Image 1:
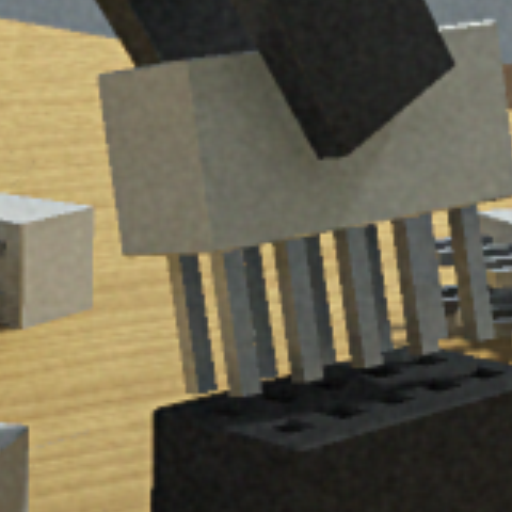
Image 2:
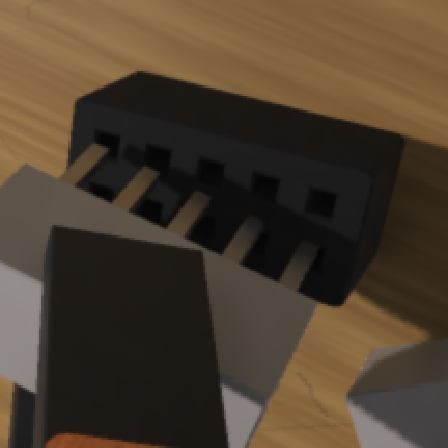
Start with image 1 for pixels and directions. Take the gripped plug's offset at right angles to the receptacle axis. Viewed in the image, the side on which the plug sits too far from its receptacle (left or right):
Left

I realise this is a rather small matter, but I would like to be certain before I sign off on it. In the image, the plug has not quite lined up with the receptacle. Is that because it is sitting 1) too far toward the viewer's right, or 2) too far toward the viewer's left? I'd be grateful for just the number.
2

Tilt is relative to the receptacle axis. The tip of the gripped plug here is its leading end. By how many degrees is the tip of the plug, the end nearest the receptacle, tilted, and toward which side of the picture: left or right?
10° to the right

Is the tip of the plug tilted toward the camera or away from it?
toward

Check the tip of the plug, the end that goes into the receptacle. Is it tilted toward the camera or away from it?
Toward the camera

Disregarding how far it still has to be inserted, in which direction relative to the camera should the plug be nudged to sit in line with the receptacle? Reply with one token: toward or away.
toward

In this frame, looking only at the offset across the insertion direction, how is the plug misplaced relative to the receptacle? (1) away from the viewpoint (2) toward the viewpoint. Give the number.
1
